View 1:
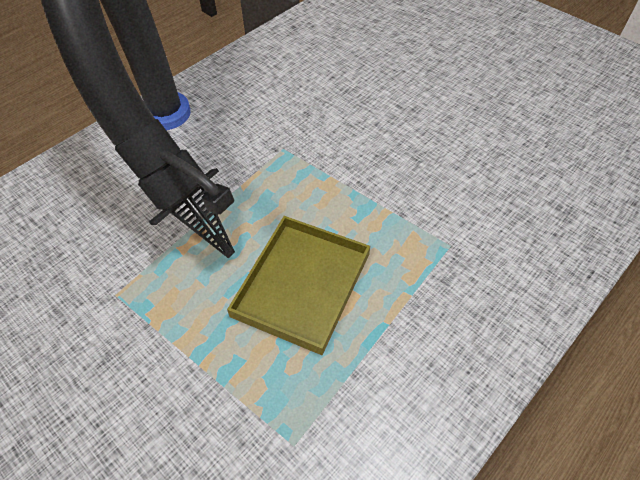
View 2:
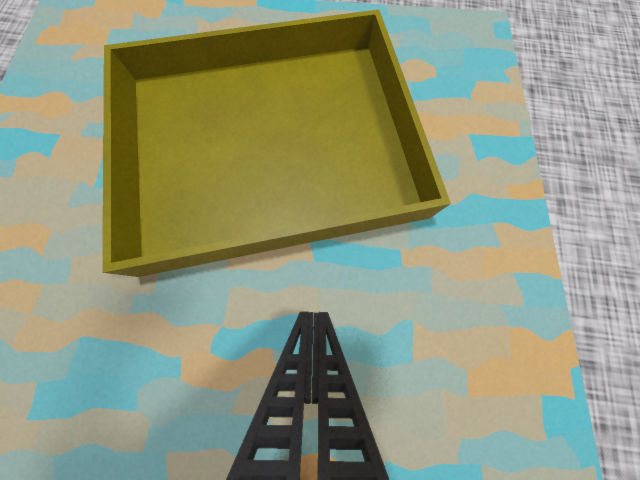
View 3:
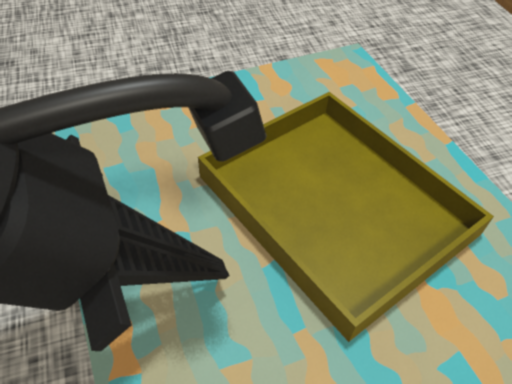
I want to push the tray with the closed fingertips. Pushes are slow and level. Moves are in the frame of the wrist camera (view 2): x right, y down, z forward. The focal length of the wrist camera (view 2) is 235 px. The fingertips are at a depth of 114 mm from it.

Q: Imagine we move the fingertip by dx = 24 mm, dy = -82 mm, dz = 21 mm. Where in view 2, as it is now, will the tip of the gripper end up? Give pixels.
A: (356, 160)

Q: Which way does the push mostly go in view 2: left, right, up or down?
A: up

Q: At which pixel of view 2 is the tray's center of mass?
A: (269, 138)

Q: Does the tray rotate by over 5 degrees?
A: Yes
